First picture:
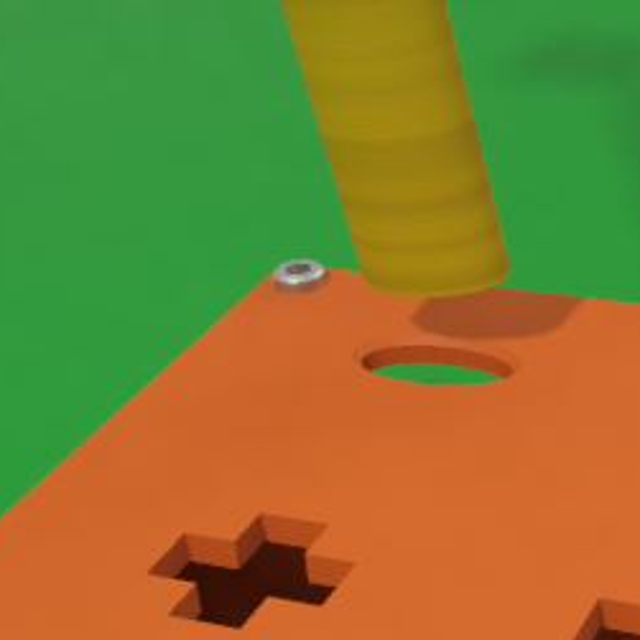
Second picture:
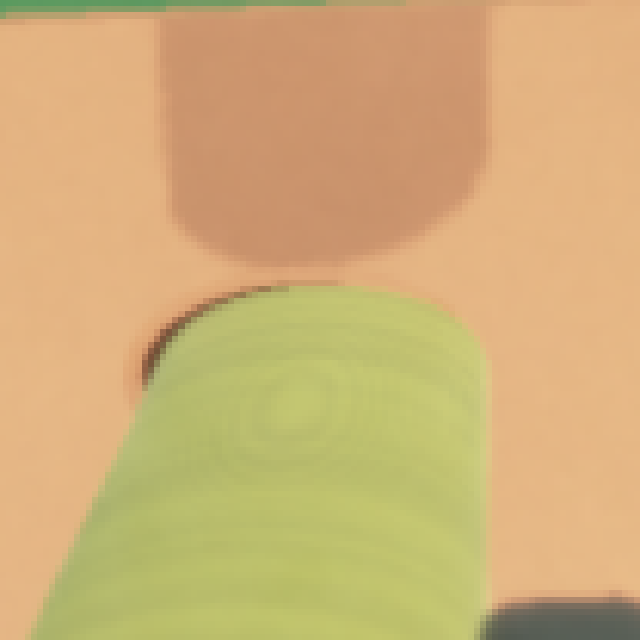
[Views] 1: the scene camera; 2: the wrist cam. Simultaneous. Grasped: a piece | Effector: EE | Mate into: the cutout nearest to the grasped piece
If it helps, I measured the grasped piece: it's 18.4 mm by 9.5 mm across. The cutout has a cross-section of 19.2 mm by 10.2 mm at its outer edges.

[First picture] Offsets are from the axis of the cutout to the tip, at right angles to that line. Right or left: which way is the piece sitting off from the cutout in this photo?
right
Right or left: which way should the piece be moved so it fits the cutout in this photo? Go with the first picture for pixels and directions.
left
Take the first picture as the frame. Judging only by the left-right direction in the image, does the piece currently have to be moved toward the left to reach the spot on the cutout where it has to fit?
Yes
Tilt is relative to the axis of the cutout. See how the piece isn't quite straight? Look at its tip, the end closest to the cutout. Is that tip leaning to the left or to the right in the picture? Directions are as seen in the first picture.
Right
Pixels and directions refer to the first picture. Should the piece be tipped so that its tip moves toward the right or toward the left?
Its tip should move toward the left.
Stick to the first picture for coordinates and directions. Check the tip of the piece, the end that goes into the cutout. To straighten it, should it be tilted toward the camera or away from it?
Toward the camera
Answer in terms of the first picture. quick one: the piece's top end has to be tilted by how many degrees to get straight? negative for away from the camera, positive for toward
-5°
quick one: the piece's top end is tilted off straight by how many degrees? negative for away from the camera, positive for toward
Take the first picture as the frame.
+5°
